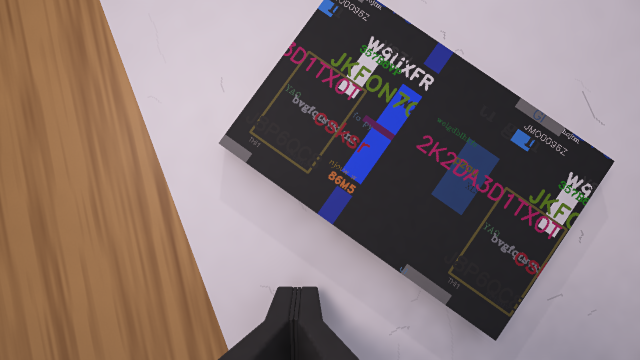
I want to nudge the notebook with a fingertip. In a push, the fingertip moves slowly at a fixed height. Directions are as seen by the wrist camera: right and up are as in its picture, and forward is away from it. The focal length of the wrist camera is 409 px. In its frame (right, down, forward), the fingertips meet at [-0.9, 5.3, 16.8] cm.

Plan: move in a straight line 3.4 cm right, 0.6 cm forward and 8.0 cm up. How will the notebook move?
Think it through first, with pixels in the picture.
The push goes from [297, 309] to [379, 116].
In the picture, it goes mostly up.
The center of mass is at [412, 154].
The push's line passes left of the center of mass.
Pushing up, left of the center of mass, turns it clockwise.
Answer: It slides, and turns clockwise by about 30° (seen from above).

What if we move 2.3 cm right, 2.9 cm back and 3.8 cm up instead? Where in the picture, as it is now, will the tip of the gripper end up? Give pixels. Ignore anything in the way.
[360, 225]
